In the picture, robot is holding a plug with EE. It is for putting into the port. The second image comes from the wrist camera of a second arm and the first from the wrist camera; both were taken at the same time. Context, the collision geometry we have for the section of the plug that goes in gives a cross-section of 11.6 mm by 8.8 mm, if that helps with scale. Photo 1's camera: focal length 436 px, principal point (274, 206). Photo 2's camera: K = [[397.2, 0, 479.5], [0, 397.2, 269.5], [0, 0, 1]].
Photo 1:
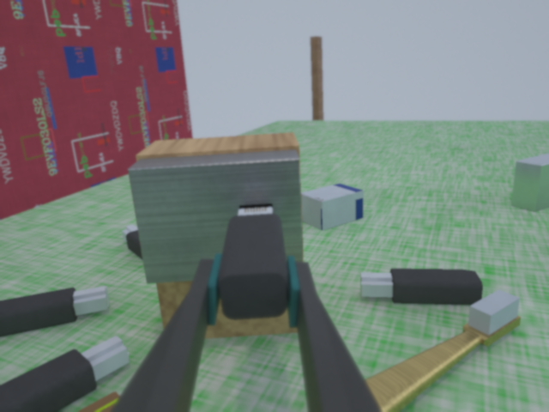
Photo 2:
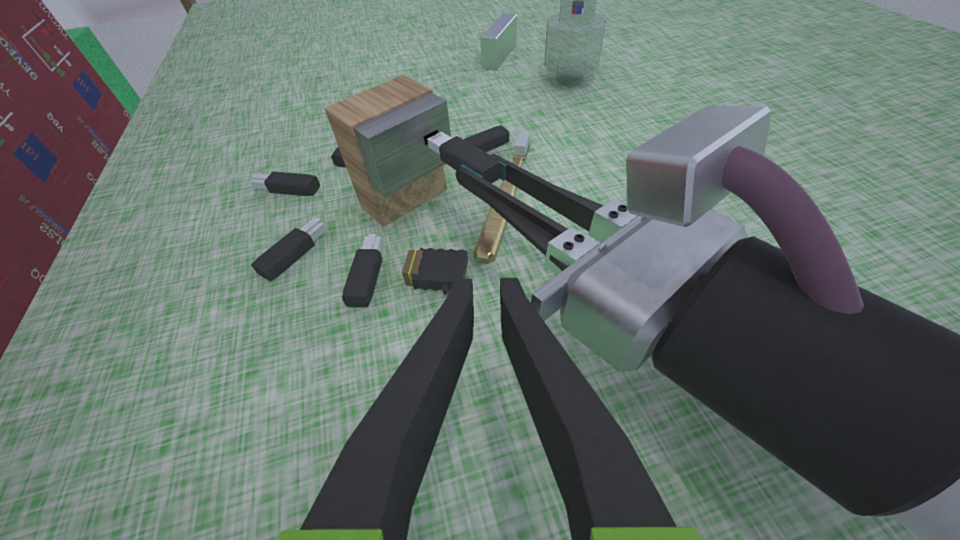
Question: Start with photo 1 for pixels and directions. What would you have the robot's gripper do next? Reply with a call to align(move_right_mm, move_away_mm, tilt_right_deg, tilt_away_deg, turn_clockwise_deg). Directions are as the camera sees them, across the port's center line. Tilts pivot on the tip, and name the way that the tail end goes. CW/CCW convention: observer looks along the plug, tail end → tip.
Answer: align(0.1, 0.1, 0, 0, 0)

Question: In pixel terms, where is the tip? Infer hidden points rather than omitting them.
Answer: (256, 216)

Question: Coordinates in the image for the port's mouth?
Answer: (256, 213)

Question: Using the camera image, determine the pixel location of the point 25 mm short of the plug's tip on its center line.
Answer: (255, 245)

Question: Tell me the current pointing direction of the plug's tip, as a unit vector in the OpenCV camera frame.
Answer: [-0.03, -0.31, 0.95]

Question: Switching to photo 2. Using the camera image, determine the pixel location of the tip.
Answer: (435, 139)

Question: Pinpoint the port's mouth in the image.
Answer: (431, 137)

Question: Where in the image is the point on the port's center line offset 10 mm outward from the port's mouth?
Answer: (440, 143)

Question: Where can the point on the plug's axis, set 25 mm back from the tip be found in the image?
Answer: (459, 154)

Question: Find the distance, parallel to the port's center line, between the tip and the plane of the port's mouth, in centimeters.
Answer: 0.41 cm

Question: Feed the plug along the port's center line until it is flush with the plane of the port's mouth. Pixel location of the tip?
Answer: (431, 137)

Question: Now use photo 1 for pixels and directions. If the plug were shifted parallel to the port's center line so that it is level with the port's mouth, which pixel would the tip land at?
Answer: (256, 213)
